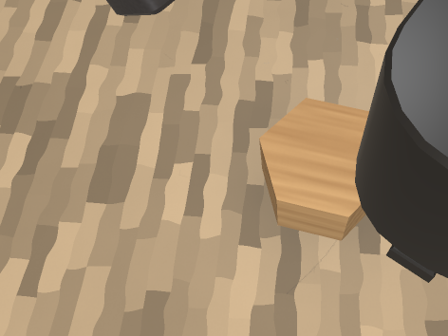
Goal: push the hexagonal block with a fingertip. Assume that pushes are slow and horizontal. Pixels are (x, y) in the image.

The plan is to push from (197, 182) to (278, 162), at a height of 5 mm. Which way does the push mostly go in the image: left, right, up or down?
right

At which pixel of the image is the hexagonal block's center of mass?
(323, 168)

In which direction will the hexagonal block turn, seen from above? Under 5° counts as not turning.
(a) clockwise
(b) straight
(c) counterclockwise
a
